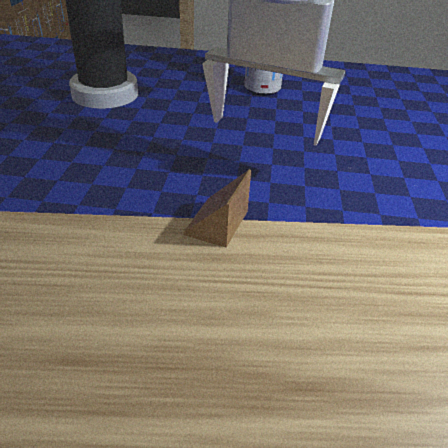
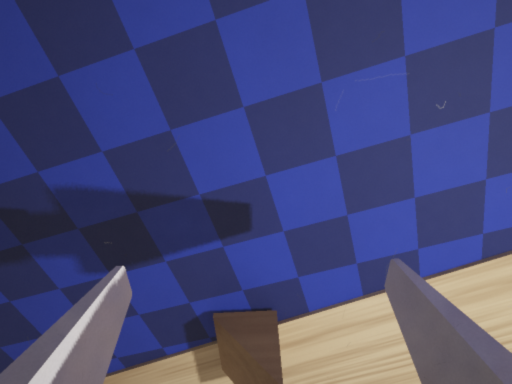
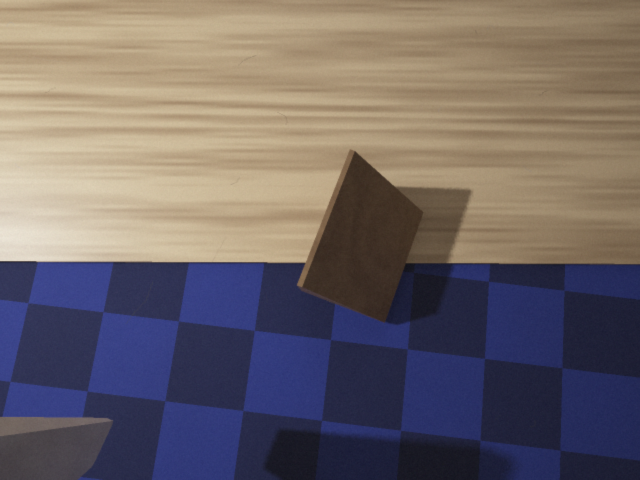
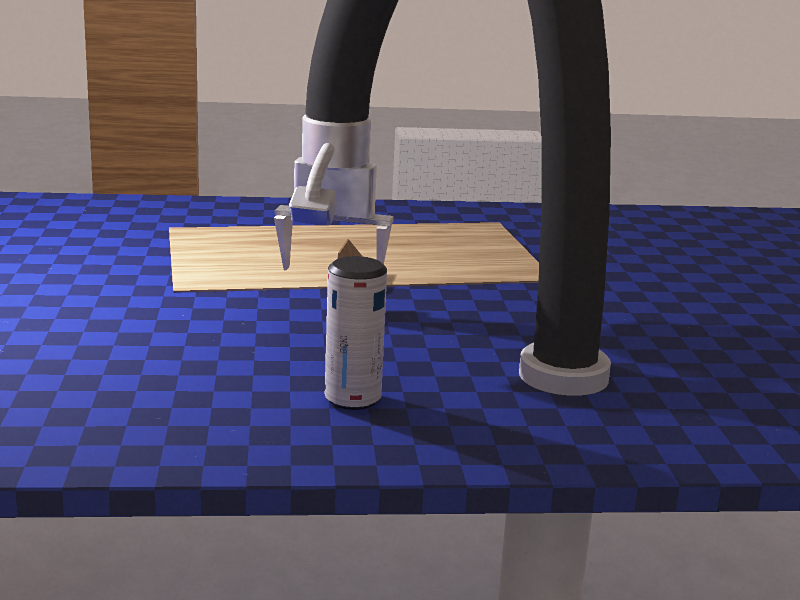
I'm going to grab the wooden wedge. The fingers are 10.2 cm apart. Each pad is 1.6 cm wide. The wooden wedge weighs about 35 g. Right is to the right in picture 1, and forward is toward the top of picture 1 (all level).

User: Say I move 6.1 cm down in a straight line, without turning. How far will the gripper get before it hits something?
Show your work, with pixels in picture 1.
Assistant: Path of the gripper's tip: (266, 130) to (260, 181)
Height above the table: 4.7 cm to -1.5 cm
After 4.8 cm, a finger hits the table at (306, 185).
Answer: About 4.8 cm
